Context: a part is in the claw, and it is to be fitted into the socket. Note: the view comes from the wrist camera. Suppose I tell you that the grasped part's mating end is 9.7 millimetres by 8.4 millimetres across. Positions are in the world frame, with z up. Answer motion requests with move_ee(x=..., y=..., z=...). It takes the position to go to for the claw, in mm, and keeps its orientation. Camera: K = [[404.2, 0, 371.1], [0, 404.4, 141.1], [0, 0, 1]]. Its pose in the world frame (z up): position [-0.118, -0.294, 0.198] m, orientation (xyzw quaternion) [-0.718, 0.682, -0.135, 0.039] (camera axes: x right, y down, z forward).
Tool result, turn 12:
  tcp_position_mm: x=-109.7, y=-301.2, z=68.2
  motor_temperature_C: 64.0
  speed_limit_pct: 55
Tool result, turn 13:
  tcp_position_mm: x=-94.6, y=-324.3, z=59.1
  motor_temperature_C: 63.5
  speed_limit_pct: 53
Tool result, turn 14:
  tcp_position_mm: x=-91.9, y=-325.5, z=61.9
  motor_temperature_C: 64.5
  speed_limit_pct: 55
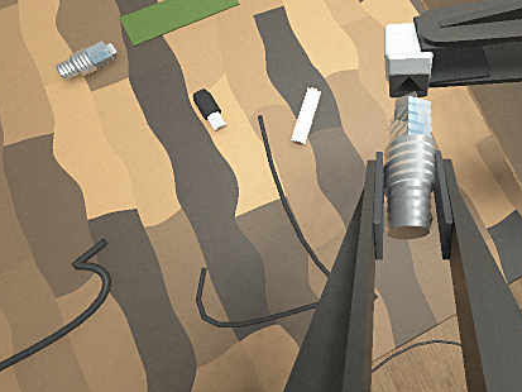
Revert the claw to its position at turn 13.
move_ee(x=-94.6, y=-324.3, z=59.1)
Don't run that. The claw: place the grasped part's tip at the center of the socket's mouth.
move_ee(x=-85.8, y=-325.8, z=58.9)
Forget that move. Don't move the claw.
move_ee(x=-91.9, y=-325.5, z=61.9)
